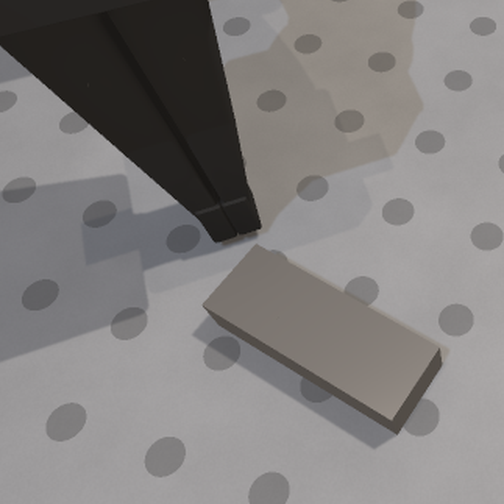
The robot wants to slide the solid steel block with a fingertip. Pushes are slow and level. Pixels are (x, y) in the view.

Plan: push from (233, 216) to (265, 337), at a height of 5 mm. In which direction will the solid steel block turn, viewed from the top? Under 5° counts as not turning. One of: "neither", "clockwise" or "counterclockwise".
counterclockwise

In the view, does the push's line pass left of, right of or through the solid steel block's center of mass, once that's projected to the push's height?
Left of it

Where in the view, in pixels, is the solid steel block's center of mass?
(324, 335)
